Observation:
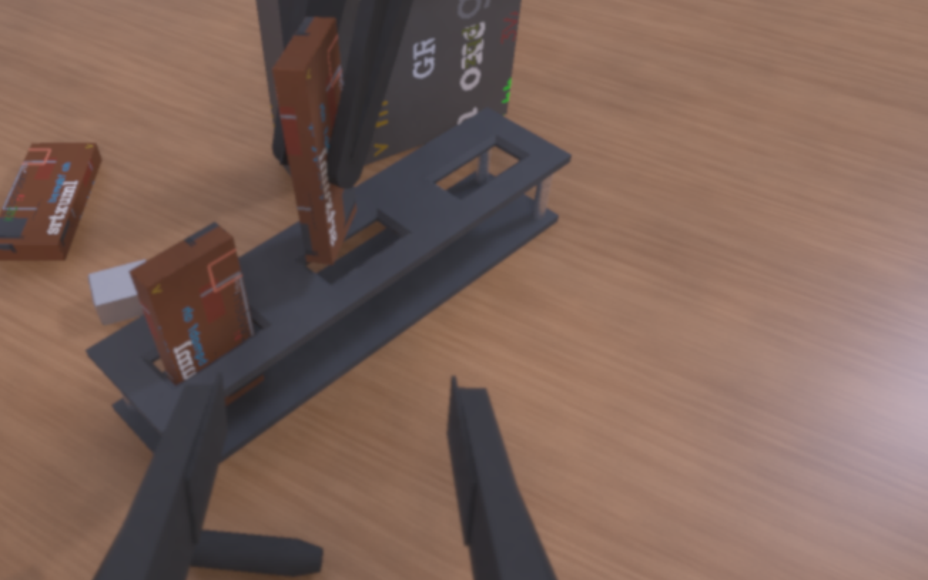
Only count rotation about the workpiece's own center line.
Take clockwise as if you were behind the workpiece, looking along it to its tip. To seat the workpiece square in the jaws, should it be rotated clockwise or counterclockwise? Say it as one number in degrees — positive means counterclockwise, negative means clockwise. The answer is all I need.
-25.4
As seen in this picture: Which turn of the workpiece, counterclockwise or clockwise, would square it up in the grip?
clockwise
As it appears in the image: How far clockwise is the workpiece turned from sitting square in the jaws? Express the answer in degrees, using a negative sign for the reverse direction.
-25.4
